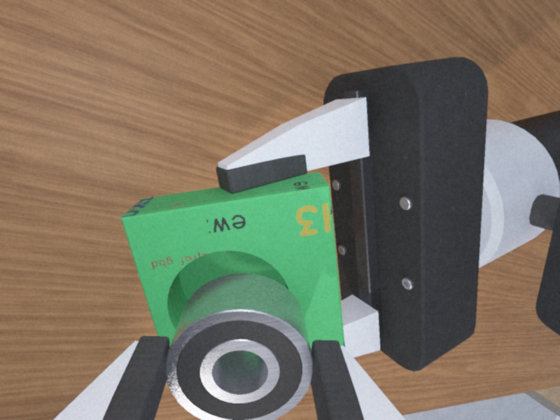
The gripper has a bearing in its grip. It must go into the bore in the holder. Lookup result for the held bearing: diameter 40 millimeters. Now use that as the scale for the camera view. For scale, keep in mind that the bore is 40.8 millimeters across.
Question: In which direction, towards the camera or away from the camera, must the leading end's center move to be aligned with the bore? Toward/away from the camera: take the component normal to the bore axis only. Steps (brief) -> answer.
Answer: Leading end at (243, 328), bore at (229, 306)
Gap along the axis ≈ 5.4 mm
Pushed straight in, it lands at (244, 317)
Its miss has a component of 10.4 px away from the camera
Scale that way ≈ 2.56 px/mm
Offset = 10.4 / 2.56 = 4.1 mm
So: Towards
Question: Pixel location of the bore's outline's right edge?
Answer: (290, 310)
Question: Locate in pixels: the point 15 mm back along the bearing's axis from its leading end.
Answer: (240, 362)
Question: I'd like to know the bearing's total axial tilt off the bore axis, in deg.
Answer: 0°
